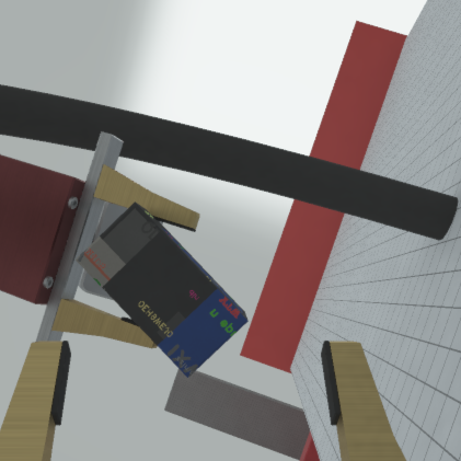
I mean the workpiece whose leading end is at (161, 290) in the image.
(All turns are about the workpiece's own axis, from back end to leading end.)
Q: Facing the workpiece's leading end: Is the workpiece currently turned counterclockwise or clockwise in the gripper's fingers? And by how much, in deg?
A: Clockwise, 28°
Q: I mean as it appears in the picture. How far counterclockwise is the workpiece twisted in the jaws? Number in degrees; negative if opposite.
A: -28
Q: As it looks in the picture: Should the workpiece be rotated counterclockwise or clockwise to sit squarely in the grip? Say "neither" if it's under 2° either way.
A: Counterclockwise
